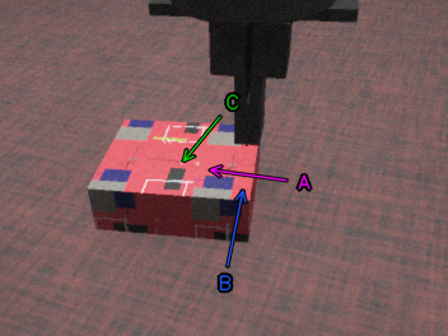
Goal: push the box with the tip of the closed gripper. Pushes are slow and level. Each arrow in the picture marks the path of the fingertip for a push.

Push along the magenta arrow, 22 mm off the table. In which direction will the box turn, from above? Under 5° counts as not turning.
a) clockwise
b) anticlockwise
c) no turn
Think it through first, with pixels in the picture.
The push goes from [286, 180] to [210, 169].
In the picture, it goes mostly left.
The center of mass is at [181, 175]. Projected to the push's height, it's at [180, 165].
The push's line passes through the center of mass.
Pushing left, through the center of mass, slides it with almost no turn.
Answer: c
